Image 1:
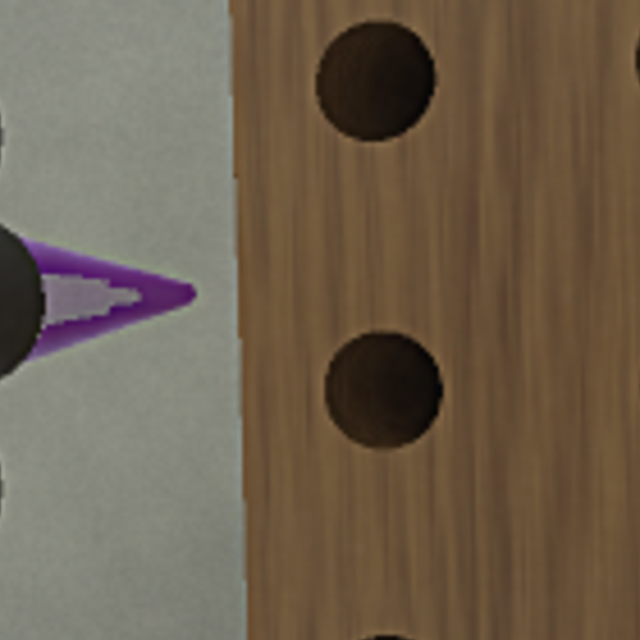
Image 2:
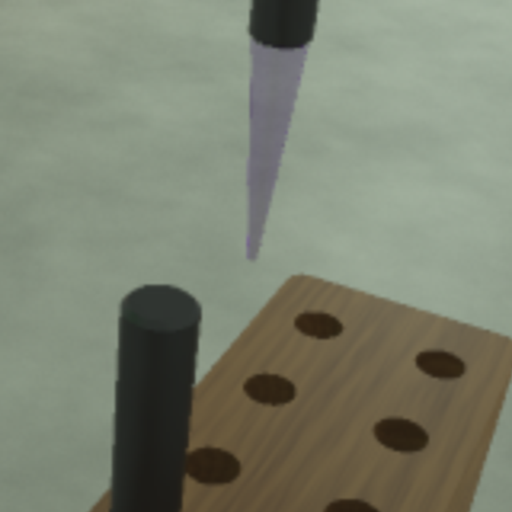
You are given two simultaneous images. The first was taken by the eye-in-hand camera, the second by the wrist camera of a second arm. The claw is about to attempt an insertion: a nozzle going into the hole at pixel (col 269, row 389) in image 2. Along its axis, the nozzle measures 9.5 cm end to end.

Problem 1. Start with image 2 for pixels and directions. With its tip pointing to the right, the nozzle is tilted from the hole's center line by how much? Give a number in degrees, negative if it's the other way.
0

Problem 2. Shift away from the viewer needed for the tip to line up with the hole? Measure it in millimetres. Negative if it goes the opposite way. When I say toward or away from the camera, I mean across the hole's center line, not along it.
-12

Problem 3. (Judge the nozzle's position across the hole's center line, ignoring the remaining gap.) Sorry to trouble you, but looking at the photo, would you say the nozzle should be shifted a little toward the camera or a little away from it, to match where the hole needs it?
toward
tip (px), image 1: [184, 294]
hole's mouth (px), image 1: [382, 390]
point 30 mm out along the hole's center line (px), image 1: [288, 408]
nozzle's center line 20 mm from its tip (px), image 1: [99, 297]
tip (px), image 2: [251, 257]
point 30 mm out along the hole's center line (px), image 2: [289, 261]
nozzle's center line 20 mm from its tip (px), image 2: [263, 166]
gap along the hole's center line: 23 mm
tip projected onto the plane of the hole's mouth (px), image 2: [239, 350]
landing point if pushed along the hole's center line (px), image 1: [263, 291]
